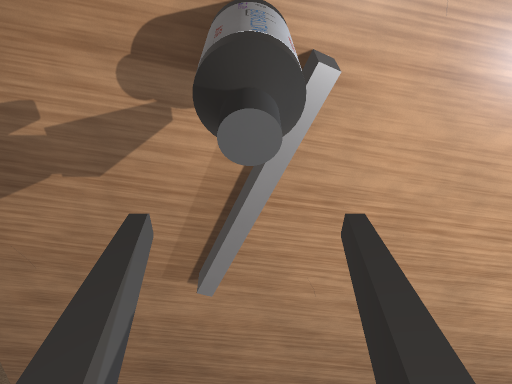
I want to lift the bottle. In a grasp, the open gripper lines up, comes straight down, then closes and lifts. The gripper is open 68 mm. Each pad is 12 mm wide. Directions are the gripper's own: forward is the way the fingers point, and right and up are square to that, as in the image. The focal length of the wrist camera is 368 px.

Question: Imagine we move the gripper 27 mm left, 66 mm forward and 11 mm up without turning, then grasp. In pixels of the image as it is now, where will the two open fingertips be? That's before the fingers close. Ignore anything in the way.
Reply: [118, 110] and [261, 111]

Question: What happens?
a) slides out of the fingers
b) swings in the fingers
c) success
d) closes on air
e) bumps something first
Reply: e
